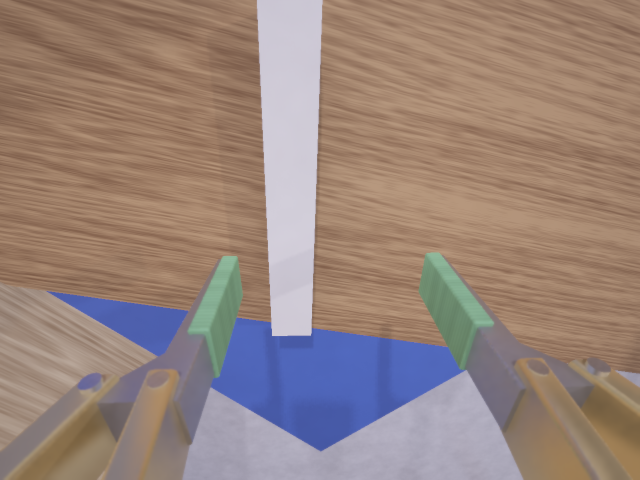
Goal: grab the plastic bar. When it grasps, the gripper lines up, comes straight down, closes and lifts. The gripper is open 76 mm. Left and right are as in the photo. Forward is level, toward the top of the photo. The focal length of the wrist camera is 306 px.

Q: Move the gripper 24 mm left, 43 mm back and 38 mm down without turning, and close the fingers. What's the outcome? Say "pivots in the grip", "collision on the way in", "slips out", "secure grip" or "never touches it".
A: never touches it
